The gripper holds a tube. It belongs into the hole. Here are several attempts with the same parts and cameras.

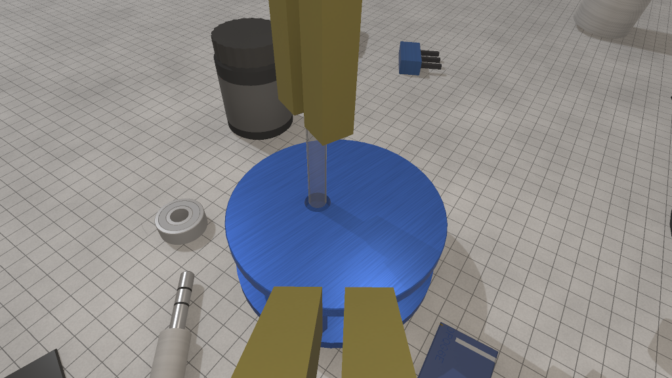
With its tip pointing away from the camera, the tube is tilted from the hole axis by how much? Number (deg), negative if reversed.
0.0
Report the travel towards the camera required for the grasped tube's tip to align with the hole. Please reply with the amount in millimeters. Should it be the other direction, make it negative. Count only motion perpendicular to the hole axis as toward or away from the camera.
0
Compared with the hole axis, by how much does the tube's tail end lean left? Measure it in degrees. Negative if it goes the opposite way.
0.0

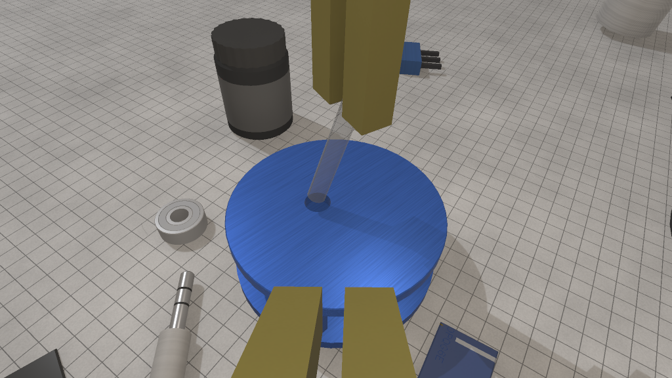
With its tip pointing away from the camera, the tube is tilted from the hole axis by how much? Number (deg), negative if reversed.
-4.8
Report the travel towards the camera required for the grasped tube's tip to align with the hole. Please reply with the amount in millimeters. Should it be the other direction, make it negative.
-2
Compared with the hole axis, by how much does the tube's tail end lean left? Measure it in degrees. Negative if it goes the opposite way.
-17.1

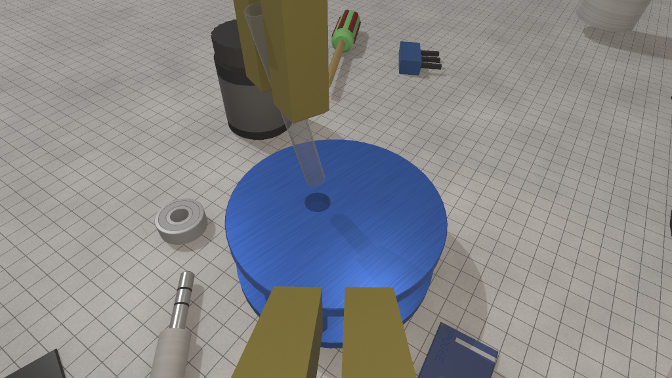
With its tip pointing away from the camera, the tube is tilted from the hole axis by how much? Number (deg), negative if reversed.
6.9
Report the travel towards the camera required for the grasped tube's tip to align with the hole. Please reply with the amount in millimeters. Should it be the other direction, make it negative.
-2
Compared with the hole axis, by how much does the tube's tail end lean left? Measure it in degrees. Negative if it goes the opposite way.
11.0

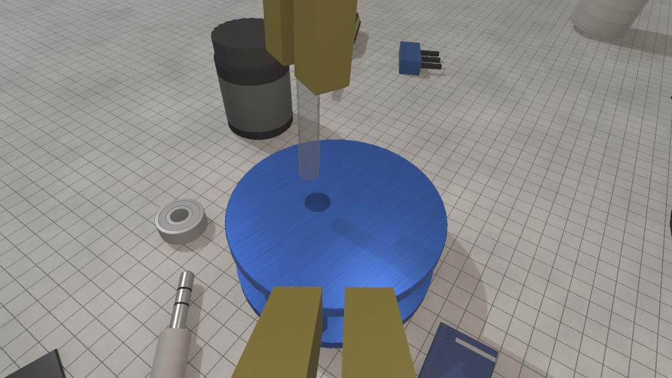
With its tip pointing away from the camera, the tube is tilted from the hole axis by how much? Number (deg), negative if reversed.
-1.9
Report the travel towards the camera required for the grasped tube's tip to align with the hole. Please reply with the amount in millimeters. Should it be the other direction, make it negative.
-3
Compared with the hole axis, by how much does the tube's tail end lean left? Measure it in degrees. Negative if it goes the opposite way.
-1.1

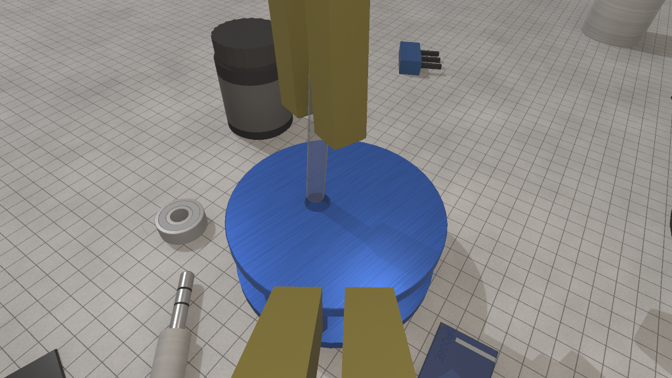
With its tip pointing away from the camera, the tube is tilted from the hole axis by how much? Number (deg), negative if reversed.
6.0
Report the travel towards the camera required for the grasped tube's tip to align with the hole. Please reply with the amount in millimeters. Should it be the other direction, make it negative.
2
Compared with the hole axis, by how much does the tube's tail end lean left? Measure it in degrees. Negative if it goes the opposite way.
-2.7

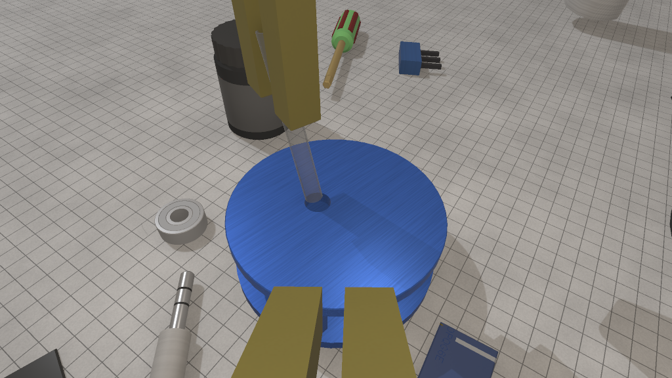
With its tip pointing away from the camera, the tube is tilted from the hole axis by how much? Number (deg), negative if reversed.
-9.1
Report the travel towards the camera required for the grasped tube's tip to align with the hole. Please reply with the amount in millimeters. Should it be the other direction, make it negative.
2
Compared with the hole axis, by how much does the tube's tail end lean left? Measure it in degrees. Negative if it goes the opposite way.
11.2

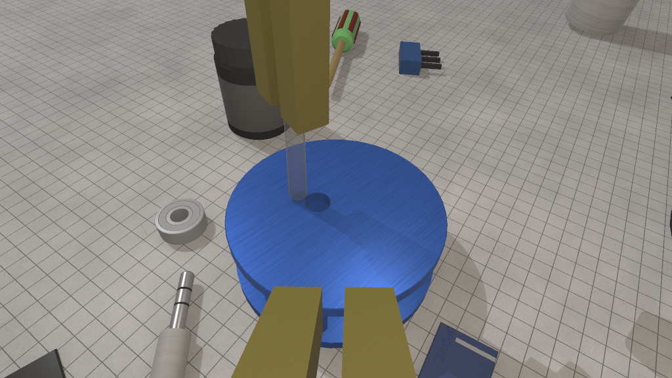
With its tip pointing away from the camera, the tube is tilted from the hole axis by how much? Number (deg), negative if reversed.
-0.8
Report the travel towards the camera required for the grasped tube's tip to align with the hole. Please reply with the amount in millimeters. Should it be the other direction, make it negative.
4
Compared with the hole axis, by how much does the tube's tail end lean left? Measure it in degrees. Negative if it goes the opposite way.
-0.7

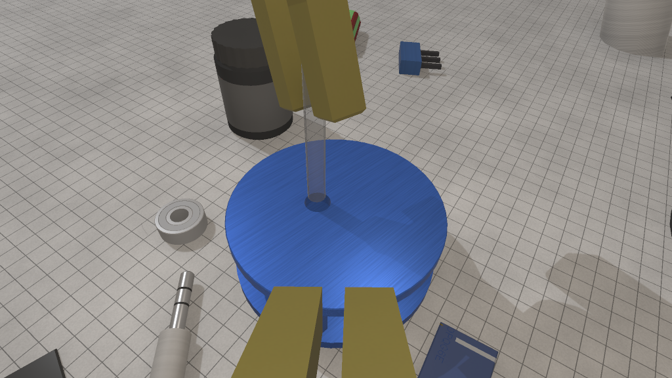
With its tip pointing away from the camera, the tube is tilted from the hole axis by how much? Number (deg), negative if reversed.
-0.3
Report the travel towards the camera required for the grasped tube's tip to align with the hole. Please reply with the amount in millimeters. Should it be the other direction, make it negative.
0
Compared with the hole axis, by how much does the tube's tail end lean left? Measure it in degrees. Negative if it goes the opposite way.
0.1
